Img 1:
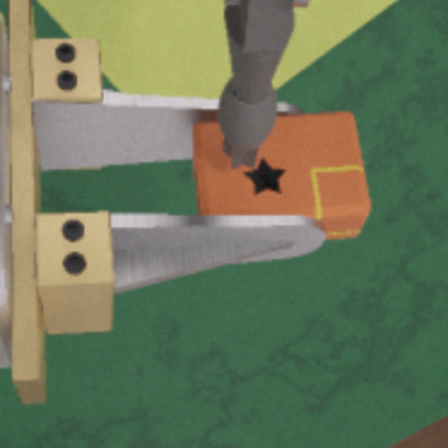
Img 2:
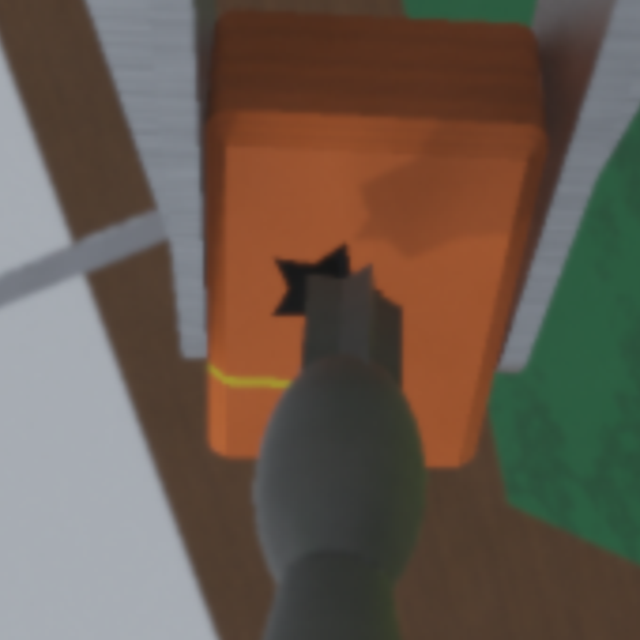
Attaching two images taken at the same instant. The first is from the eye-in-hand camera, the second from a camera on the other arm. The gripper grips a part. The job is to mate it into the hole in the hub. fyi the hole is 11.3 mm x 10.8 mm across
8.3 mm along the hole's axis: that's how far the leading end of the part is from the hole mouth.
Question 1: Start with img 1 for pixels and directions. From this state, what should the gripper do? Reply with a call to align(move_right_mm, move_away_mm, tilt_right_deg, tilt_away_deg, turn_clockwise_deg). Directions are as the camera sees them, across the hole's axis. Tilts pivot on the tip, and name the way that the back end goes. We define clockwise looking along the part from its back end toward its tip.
align(6.5, -0.5, 0, 2, -1)
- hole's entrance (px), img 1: (265, 177)
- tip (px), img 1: (241, 155)
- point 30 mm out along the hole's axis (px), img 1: (277, 112)
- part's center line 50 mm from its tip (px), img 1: (258, 29)
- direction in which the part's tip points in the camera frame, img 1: [-0.01, 0.34, 0.94]
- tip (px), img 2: (349, 301)
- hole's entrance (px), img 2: (322, 290)
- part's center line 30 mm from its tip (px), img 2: (335, 577)
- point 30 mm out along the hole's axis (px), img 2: (317, 542)
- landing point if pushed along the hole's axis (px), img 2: (349, 236)
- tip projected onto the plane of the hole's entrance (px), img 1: (239, 172)
